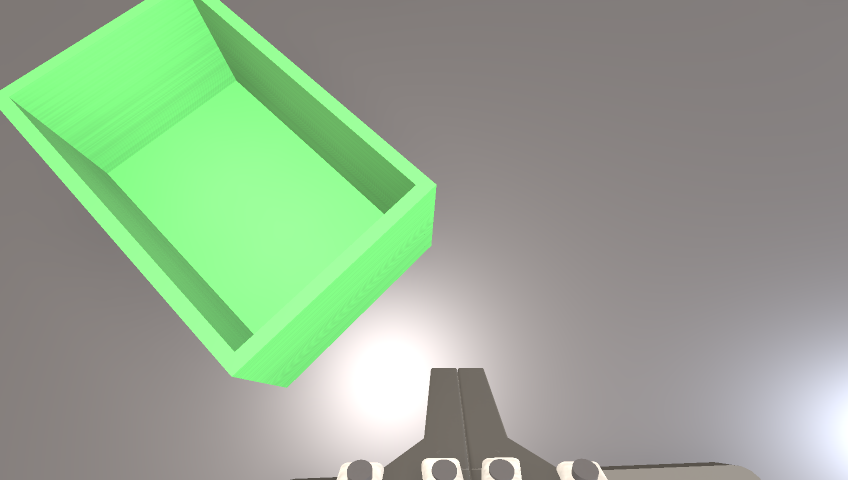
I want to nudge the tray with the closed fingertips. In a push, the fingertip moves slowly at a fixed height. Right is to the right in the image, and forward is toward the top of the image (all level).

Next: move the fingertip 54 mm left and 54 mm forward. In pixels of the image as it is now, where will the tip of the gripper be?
(269, 202)

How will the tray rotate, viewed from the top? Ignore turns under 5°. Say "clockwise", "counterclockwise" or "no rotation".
no rotation
